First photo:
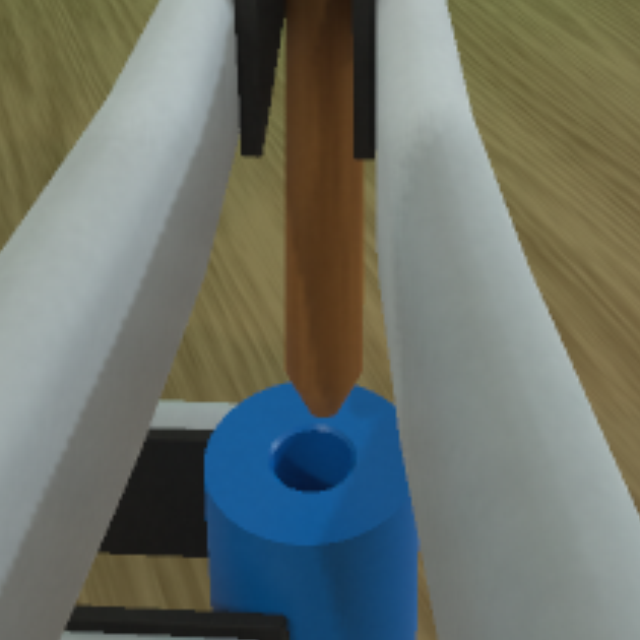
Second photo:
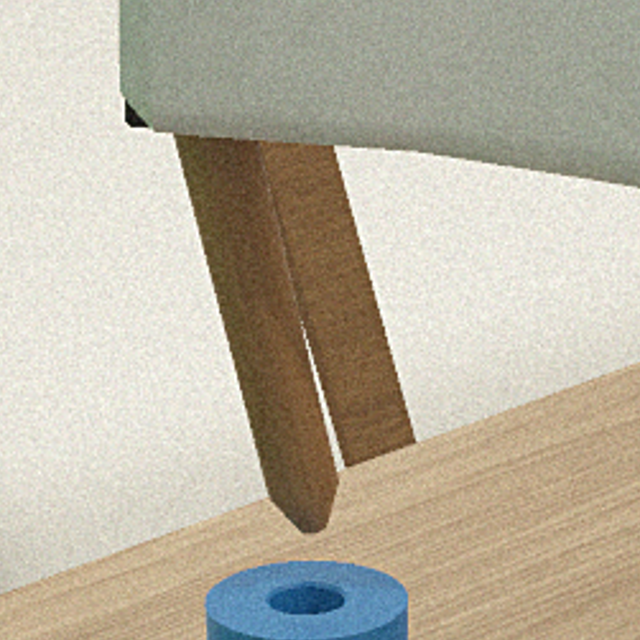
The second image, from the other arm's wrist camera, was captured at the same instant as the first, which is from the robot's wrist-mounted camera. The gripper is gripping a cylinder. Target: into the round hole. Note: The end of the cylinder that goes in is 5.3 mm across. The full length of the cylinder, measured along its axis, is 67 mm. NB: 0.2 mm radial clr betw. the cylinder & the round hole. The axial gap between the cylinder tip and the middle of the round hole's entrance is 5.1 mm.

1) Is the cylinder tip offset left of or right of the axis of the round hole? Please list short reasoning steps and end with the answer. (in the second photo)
Tip at (313, 528), round hole at (306, 597)
Gap along the axis ≈ 5.1 mm
Pushed straight in, it lands at (315, 592)
Its miss has a component of 9.2 px right
Scale that way ≈ 13.39 px/mm
Offset = 9.2 / 13.39 = 0.7 mm
Final answer: Right
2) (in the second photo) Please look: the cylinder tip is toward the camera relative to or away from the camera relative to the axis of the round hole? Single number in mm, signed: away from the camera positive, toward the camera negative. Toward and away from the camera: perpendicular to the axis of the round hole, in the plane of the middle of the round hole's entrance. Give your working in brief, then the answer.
The second photo: tip at (313, 528), round hole at (306, 597)
The first photo: tip at (324, 409), round hole at (312, 457)
Let g be the gap along the axis, d the offset away from the second photo's camera, and s the offset to the right in the second photo
s ≈ 0.7 mm
In the second photo it looks 5.1 mm out along the axis: 0.92 g + 0.39 d = 5.1
In the first photo it looks 0.9 mm across the axis (right is positive): 1.0 d - 0.08 s = 0.9
Solving: g = 5.1 mm, d = 1.0 mm
Final answer: 1.0
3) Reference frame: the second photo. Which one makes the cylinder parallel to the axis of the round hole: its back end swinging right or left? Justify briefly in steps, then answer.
Tip at (313, 528)
20 mm back along its center line: (245, 255)
If it were straight, that would be at (305, 248)
The difference has a component of 60.5 px left
At about 14.94 px/mm, that's 60.5 / 14.94 = 4.0 mm
Its back end leans asin(4.0 / 20) = 12° that way, so its tip points right
Final answer: Right
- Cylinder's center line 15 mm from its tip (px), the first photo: (324, 207)
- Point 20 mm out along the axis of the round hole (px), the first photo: (308, 227)
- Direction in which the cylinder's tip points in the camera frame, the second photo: [0.20, 0.87, 0.45]
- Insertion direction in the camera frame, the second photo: [0.00, 0.90, 0.44]
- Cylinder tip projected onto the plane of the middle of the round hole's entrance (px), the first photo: (324, 465)
